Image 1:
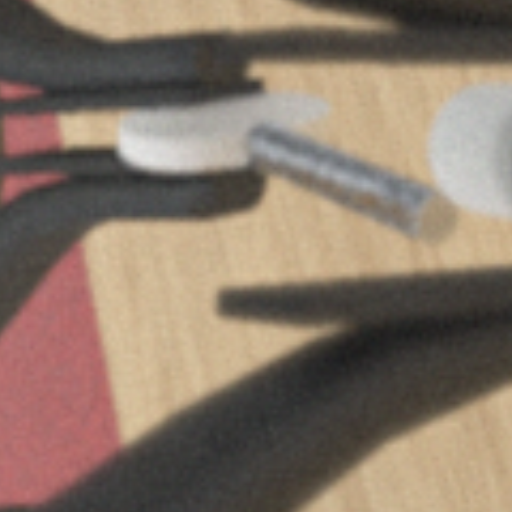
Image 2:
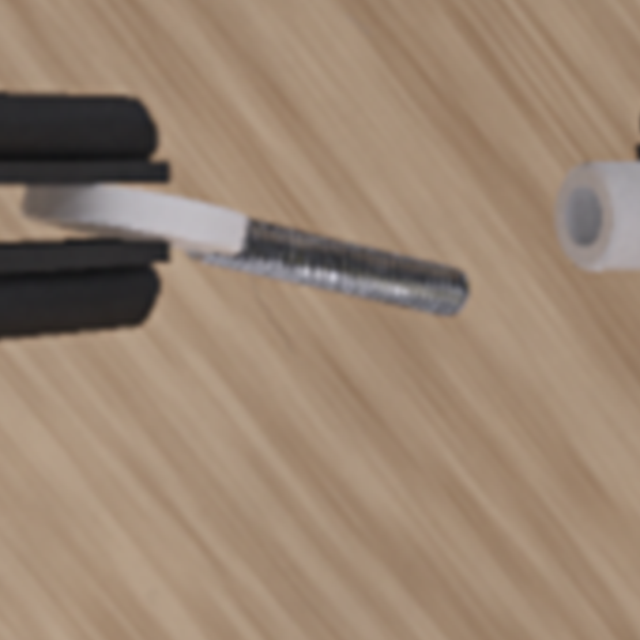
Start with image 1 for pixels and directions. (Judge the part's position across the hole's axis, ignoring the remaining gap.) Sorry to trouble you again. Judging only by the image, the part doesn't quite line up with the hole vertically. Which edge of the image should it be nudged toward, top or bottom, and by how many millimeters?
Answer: Top, 5 mm
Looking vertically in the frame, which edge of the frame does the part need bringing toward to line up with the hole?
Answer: The top edge
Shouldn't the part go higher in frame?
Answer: Yes
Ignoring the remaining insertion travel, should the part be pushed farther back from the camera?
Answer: No.
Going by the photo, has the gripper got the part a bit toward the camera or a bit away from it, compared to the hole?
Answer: A bit away from the camera, 2 mm.
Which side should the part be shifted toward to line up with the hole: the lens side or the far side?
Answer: the lens side
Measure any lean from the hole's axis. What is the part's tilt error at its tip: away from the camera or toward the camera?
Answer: The tip is off by 16° away from the camera.
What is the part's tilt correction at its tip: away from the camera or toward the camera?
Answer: The tip needs 16° toward the camera.
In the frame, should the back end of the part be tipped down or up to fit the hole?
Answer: down
